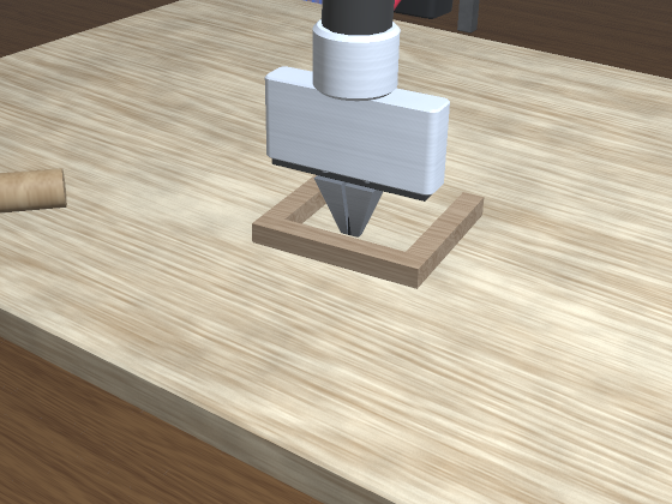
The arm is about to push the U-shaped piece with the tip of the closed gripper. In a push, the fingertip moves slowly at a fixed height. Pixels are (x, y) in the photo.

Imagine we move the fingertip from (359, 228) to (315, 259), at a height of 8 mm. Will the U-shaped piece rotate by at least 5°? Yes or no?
No
